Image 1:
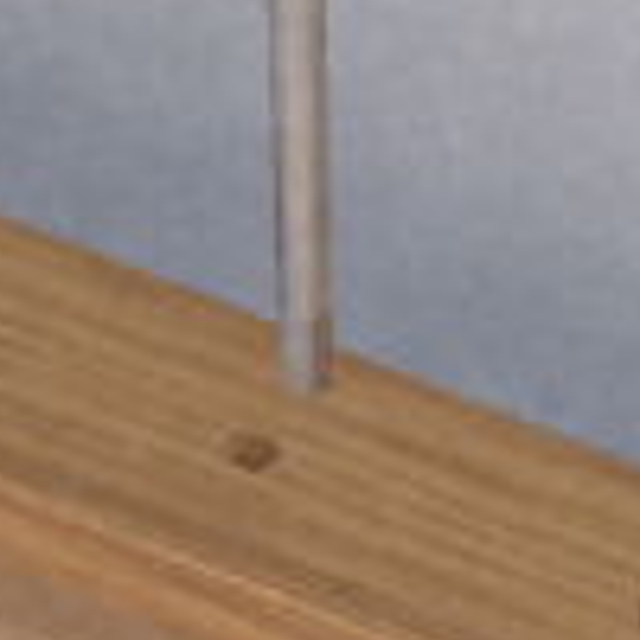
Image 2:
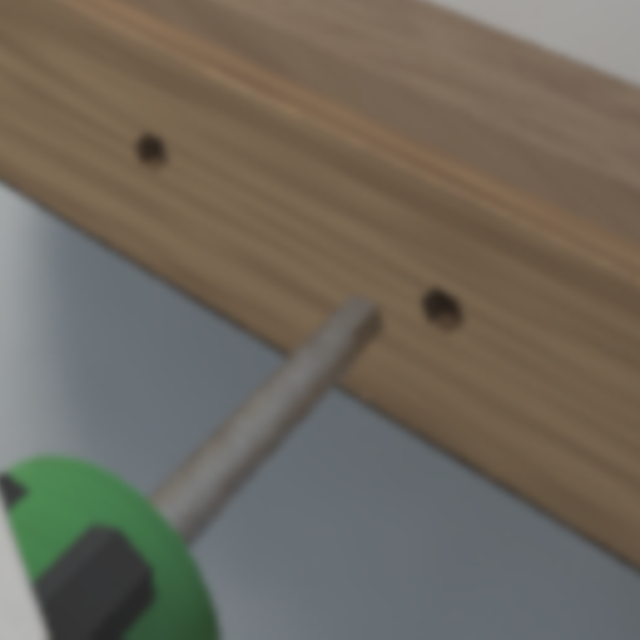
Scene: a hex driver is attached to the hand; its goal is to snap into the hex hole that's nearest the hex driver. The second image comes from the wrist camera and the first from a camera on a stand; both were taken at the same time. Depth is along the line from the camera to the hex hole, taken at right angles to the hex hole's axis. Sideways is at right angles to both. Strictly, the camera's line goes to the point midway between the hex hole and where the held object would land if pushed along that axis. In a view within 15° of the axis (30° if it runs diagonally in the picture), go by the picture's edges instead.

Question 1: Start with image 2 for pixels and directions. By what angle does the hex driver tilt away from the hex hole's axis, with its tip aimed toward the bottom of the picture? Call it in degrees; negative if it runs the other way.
-7

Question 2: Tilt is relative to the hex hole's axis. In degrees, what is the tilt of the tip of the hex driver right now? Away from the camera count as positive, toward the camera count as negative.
+4°

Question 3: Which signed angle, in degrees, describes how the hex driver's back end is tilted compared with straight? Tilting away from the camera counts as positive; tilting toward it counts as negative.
-4°

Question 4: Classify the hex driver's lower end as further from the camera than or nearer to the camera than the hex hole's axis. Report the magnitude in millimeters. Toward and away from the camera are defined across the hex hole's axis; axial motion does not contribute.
Further, 2.8 mm

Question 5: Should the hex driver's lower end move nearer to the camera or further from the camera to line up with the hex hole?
Nearer

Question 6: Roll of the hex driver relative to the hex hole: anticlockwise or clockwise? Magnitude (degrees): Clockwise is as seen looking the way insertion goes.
Can't tell exactly from this view: probably between 5 deg clockwise and 25 deg anticlockwise. I'd look again from closer, or from another side.
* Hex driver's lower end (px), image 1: (309,380)
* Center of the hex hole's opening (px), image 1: (251,449)
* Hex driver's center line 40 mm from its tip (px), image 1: (297,43)
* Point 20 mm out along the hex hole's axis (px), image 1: (272,303)
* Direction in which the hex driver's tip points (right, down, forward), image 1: [0.15, 0.62, 0.77]
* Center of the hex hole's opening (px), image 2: (442,310)
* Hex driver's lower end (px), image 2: (364,315)
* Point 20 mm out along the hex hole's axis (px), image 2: (369,352)
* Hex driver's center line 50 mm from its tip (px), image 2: (198,491)
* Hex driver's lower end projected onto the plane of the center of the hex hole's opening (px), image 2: (406,293)
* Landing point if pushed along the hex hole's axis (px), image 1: (296,465)

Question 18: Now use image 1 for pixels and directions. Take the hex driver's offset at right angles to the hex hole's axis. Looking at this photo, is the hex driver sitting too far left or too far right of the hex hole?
It's sitting too far right.

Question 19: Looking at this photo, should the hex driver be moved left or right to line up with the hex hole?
It should be moved left.

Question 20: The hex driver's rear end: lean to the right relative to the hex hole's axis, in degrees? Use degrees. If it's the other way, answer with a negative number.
-7

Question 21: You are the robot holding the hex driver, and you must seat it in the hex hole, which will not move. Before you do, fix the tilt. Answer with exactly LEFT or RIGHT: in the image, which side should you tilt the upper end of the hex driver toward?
RIGHT
